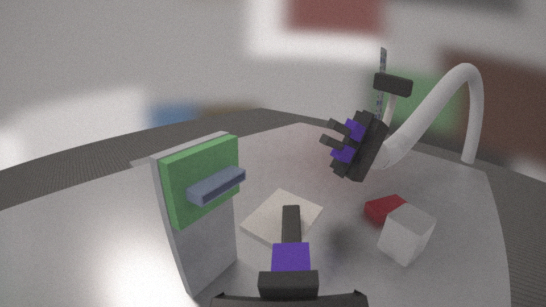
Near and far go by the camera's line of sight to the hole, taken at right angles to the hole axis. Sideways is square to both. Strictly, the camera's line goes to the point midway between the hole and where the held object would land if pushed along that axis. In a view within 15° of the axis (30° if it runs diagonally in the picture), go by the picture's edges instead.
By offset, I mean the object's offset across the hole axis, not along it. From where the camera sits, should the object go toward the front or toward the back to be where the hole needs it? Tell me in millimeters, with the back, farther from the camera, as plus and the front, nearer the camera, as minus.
-8.8 mm
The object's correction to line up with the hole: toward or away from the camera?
Toward
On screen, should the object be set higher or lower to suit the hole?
higher
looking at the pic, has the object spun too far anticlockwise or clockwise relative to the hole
anticlockwise
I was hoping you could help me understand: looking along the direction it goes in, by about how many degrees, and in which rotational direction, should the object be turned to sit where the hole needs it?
9° clockwise
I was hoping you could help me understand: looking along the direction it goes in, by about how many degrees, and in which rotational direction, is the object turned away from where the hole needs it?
9° counterclockwise
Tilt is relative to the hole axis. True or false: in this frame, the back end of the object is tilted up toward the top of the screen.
False
